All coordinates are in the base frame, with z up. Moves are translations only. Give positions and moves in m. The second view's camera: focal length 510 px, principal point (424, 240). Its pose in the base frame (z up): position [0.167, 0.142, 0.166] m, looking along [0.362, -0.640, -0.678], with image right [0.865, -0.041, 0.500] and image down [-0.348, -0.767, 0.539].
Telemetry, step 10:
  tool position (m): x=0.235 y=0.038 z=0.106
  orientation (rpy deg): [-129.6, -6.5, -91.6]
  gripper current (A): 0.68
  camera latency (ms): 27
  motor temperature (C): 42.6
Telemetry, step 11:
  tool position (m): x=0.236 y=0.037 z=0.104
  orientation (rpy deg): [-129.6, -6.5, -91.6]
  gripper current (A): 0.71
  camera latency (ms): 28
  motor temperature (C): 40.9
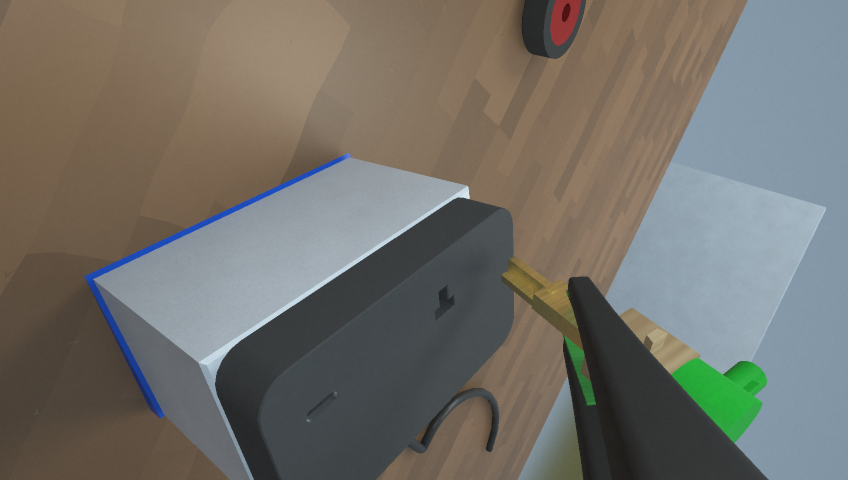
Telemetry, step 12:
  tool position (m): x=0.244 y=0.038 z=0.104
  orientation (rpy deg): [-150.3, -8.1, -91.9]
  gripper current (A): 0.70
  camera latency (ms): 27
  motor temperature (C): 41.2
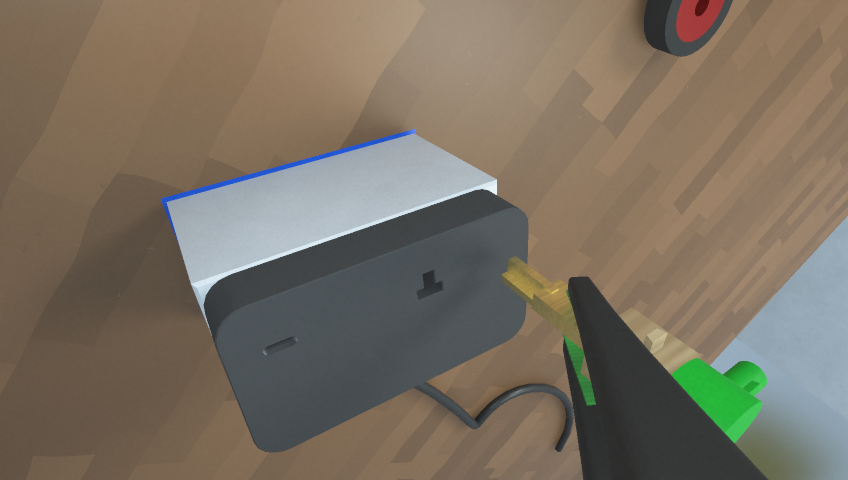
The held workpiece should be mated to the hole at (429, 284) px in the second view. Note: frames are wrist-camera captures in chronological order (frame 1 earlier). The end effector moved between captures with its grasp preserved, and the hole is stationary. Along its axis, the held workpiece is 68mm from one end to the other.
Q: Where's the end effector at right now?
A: x=0.244 y=0.038 z=0.104
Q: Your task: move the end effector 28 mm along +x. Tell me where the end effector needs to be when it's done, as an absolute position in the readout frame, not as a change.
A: x=0.272 y=0.038 z=0.104
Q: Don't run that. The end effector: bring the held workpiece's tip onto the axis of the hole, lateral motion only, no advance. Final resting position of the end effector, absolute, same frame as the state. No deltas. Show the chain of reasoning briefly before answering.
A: Now at x=0.244 y=0.038 z=0.104
Move by x=-0.024 y=0.001 z=0.000
x: 0.244 - 0.024 = 0.220
y: 0.038 + 0.001 = 0.039
z: 0.104 + 0.000 = 0.104
So: x=0.220 y=0.039 z=0.104
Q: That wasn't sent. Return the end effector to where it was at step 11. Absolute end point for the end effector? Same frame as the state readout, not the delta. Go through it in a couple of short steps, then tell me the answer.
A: Now at x=0.244 y=0.038 z=0.104
Move by x=-0.008 y=-0.001 z=0.000
x: 0.244 - 0.008 = 0.236
y: 0.038 - 0.001 = 0.037
z: 0.104 + 0.000 = 0.104
So: x=0.236 y=0.037 z=0.104
